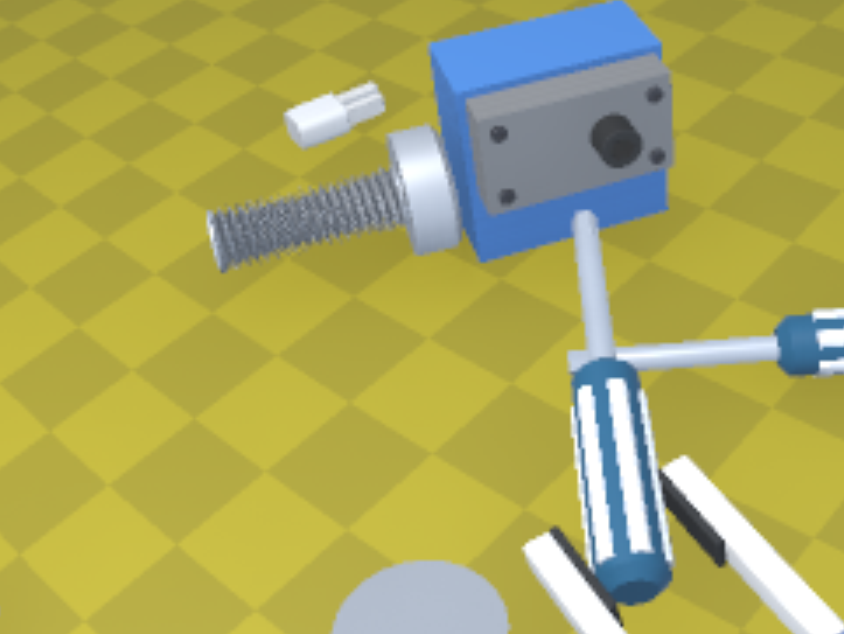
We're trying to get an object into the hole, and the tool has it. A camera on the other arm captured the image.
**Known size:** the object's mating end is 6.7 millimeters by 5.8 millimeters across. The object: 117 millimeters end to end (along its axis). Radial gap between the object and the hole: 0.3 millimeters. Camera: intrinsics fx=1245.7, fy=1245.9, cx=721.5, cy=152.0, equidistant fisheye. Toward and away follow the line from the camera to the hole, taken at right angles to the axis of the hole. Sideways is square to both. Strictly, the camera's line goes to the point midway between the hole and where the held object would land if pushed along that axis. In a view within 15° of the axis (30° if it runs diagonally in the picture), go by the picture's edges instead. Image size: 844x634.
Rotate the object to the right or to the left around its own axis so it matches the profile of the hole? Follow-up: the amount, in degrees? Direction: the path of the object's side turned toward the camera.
Hard to tell from this view: probably between 29 degrees left and 14 degrees right. I'd look again from closer, or from another side.
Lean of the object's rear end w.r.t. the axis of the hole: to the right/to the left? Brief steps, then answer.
Tip at (584, 217)
50 mm back along its center line: (602, 355)
If it were straight, that would be at (656, 330)
The difference has a component of 59.0 px to the left
At about 4.11 px/mm, that's 59.0 / 4.11 = 14.4 mm
Its rear end leans asin(14.4 / 50) = 17° that way, so its tip points to the right
Answer: Left
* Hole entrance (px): (622, 149)
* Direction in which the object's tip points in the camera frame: [-0.17, -0.63, 0.76]
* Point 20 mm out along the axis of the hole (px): (650, 187)
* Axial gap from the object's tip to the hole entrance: 11.4 mm
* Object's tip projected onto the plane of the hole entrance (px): (569, 195)
